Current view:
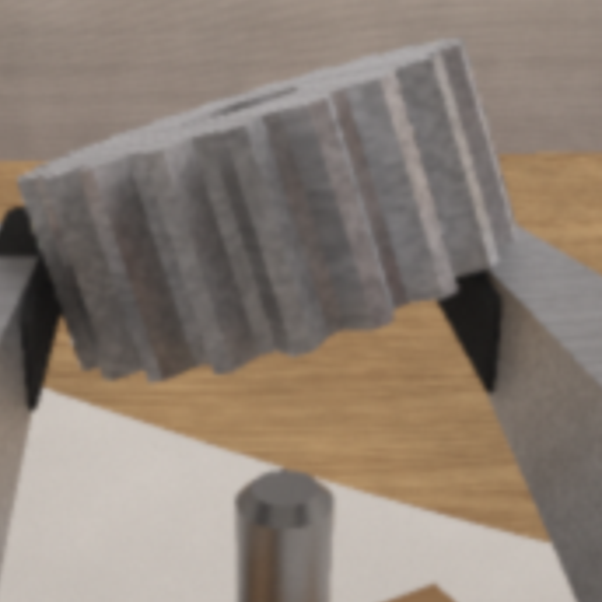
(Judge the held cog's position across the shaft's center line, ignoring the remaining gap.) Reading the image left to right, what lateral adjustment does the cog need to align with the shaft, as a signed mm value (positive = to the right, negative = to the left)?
-1 mm
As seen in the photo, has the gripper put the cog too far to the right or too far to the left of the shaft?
It has put it too far to the right.
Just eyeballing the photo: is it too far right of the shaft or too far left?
It's too far right.
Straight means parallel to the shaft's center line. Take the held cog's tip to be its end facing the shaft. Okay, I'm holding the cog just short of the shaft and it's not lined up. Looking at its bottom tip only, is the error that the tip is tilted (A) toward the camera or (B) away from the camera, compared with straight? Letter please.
A
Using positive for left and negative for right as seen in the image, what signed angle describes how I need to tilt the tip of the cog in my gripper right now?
17°
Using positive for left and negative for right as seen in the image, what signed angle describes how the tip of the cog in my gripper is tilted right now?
-17°
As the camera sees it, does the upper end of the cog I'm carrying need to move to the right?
Yes
